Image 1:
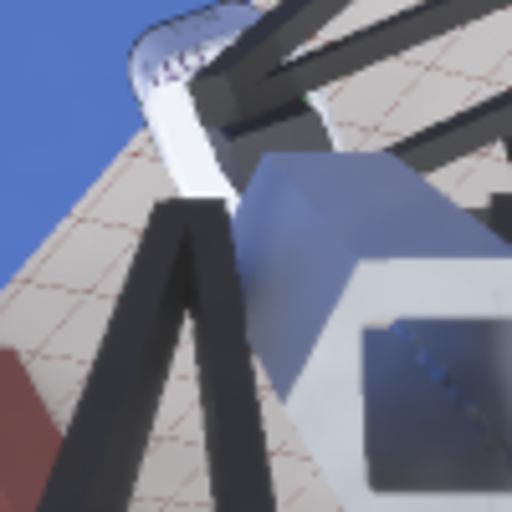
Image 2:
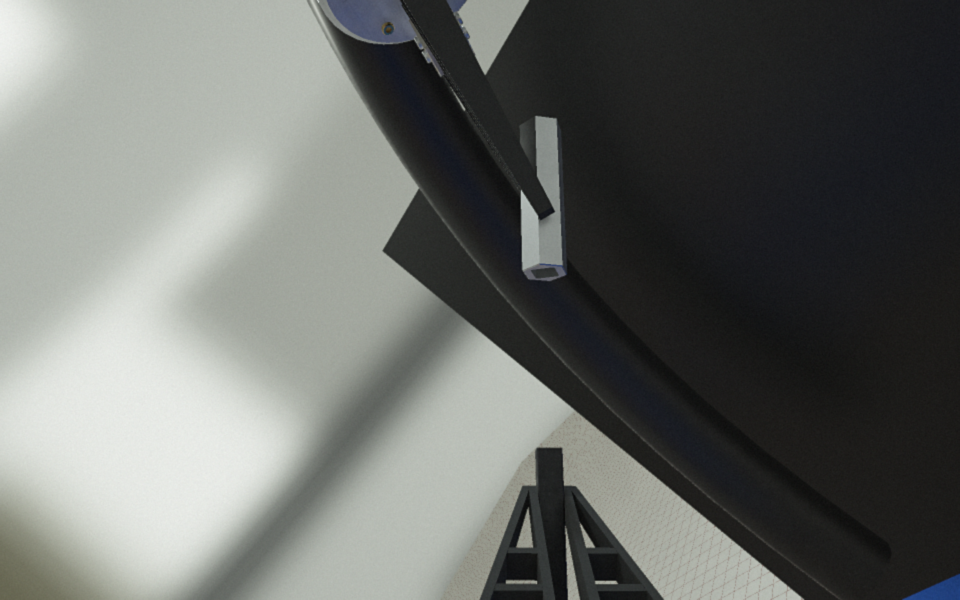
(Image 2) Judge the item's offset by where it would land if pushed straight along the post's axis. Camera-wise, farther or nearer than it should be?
Farther
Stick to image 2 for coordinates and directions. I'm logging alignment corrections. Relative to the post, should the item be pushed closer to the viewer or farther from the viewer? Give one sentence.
It should be pushed closer to the viewer.
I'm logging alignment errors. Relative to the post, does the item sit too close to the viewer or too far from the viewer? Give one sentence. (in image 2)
It sits too far from the viewer.
